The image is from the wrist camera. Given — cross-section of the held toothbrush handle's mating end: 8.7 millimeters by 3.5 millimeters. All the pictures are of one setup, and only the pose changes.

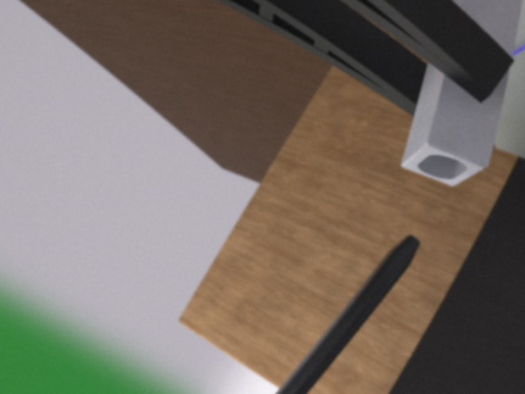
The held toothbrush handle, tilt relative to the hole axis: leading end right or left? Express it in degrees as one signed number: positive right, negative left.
21
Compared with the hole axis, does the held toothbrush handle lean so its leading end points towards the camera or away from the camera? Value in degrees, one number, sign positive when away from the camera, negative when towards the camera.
-2

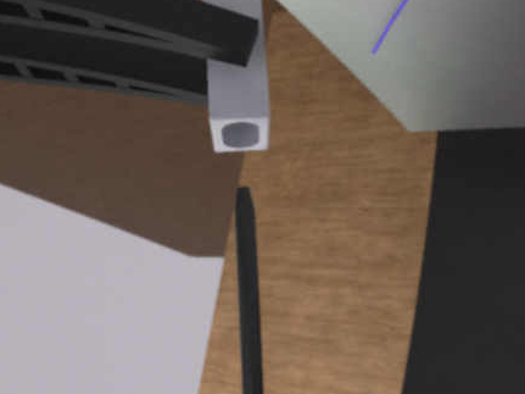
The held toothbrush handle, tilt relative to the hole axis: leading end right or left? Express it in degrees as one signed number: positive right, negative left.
0
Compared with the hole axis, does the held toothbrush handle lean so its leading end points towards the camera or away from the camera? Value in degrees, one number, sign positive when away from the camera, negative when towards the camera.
0

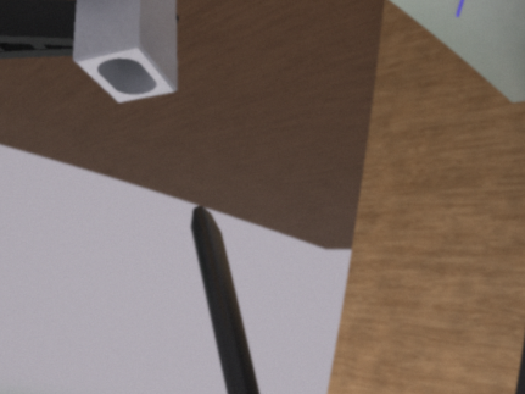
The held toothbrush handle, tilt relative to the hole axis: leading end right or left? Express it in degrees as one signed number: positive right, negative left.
-9
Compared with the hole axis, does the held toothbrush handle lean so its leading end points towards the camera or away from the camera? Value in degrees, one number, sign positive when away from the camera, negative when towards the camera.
14

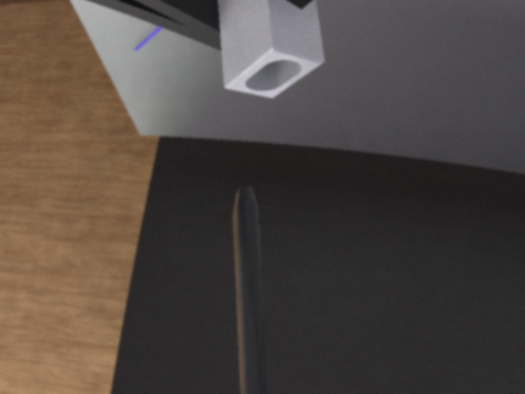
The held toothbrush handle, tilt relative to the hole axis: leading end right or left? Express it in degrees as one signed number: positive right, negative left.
1
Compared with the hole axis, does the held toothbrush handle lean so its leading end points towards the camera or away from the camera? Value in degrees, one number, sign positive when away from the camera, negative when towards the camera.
1

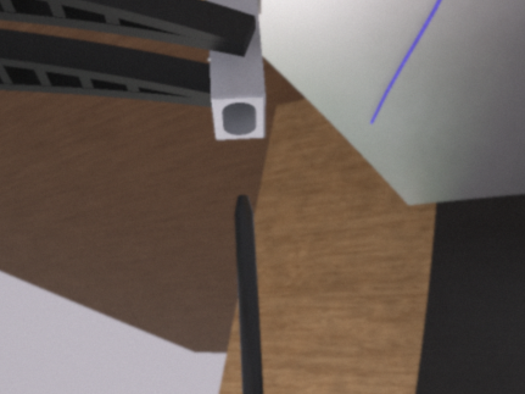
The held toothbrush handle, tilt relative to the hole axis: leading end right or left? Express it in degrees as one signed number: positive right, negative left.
0
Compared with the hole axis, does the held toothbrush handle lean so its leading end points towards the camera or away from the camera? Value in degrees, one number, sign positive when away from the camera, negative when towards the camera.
0

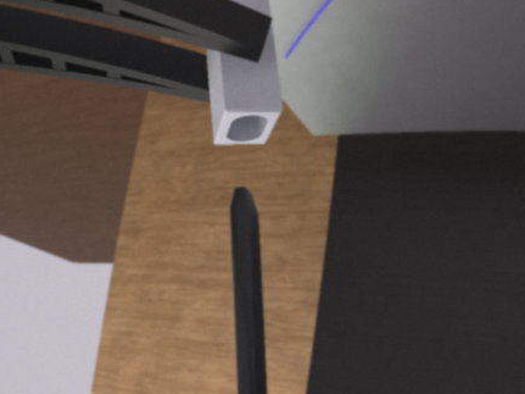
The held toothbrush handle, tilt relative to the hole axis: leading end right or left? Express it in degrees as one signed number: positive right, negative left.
2
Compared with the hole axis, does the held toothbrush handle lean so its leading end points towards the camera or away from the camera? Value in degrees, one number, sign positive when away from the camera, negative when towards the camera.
0
